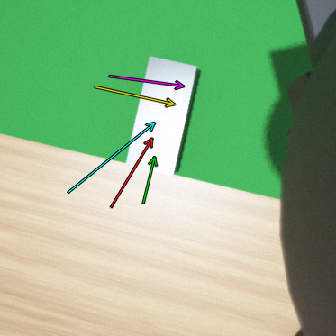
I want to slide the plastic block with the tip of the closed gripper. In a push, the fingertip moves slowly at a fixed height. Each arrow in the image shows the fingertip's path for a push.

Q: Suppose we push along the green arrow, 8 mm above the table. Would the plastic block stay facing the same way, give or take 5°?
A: Yes.
